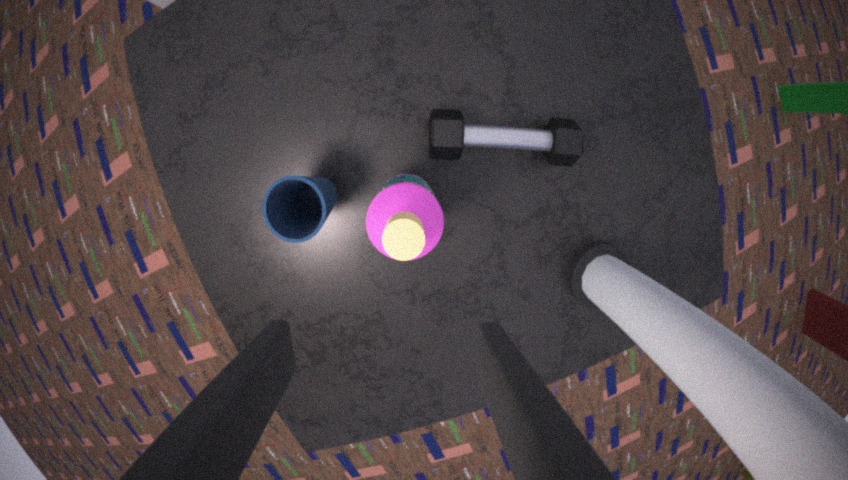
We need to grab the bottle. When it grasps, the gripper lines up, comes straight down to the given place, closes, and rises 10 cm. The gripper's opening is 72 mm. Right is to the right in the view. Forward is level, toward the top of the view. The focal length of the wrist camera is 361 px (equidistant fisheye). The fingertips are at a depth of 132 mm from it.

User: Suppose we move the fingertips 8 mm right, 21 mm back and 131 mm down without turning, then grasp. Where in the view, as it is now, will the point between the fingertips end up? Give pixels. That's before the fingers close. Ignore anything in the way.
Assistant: (406, 280)

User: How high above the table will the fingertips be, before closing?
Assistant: 164 mm

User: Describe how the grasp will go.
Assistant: The fingers miss it, and close on air.

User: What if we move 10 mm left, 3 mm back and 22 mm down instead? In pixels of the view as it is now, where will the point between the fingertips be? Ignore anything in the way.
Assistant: (364, 330)

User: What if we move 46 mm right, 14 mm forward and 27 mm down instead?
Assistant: (492, 288)
